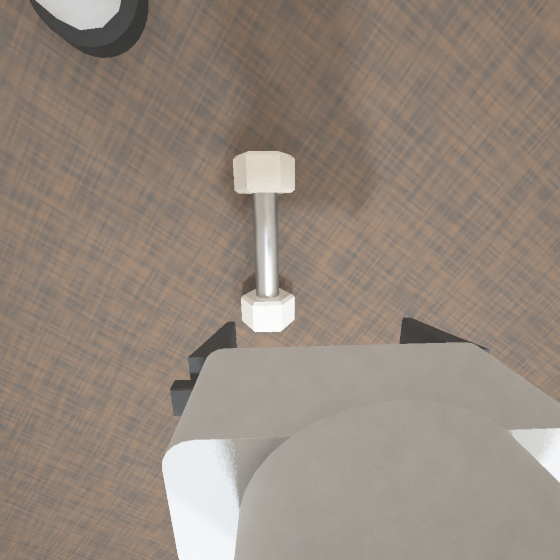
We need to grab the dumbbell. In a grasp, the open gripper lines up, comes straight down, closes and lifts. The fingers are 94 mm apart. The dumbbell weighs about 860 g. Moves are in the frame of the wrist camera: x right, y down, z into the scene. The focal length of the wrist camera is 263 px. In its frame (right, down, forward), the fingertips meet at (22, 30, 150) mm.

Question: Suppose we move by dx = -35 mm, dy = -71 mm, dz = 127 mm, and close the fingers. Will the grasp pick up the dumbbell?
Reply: Yes.
